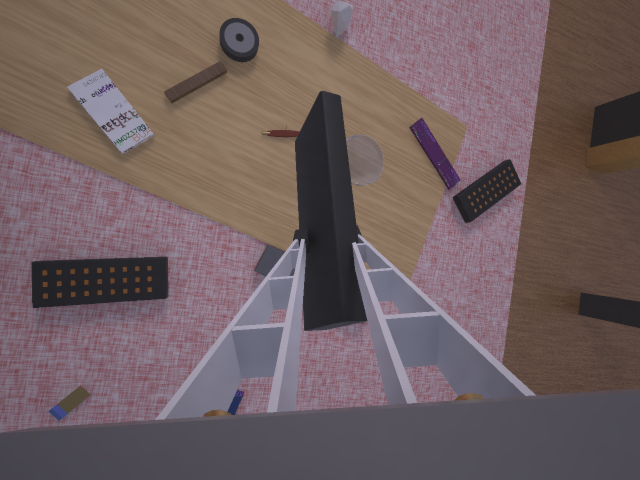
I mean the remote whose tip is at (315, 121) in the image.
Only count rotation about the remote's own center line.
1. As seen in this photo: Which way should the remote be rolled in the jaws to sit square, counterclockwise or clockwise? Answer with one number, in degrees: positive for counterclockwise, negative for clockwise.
25
